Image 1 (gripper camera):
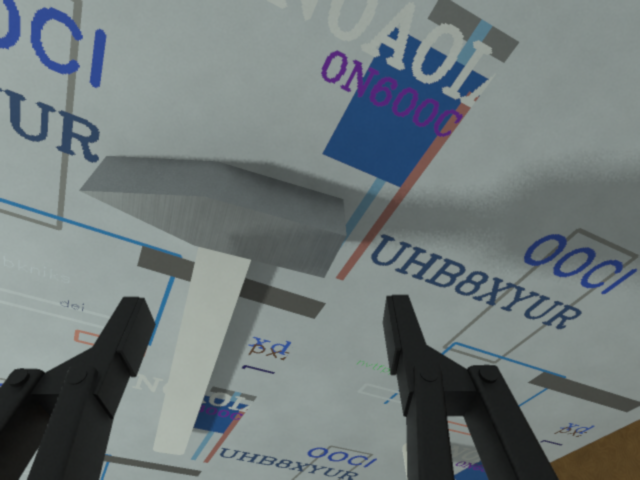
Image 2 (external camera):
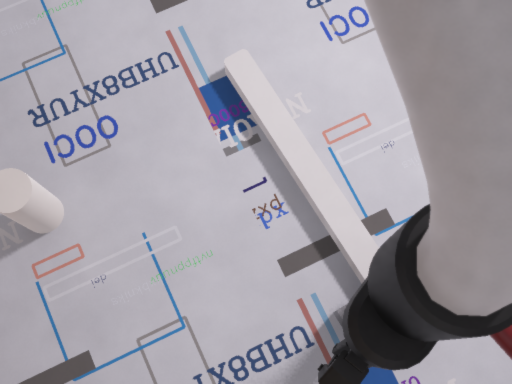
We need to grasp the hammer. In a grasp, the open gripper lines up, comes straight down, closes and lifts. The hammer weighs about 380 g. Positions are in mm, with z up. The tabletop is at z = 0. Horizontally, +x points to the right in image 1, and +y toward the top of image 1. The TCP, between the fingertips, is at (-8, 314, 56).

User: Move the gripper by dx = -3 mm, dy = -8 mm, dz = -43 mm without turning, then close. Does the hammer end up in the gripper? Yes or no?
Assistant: Yes

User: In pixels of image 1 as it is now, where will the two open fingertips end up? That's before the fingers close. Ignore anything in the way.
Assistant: (181, 242) and (363, 240)

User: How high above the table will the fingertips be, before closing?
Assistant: 13 mm

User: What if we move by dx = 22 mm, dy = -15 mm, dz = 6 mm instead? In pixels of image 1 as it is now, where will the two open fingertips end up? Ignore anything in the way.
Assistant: (224, 353) and (448, 351)

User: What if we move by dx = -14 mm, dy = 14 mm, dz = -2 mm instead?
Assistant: (93, 277) and (341, 275)

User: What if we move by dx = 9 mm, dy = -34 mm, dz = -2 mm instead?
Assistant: (199, 363) and (396, 361)

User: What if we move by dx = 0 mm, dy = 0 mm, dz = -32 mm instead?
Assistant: (177, 244) and (373, 242)

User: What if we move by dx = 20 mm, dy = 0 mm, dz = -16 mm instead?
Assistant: (222, 275) and (436, 273)

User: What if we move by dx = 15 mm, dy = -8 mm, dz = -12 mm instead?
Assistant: (208, 299) and (418, 297)

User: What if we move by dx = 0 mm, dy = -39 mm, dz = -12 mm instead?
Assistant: (185, 348) and (370, 346)

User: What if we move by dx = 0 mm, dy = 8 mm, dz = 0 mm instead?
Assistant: (144, 294) and (386, 292)
